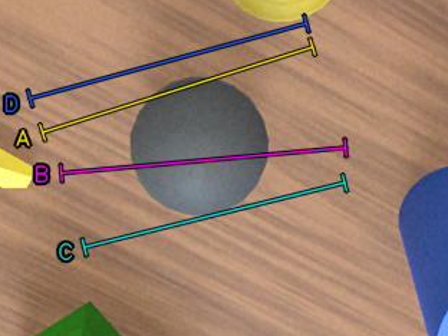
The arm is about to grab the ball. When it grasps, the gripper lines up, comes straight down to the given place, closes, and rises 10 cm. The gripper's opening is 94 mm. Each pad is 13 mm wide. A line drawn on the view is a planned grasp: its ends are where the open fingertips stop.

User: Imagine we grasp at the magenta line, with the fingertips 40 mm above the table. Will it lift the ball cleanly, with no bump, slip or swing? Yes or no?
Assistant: No
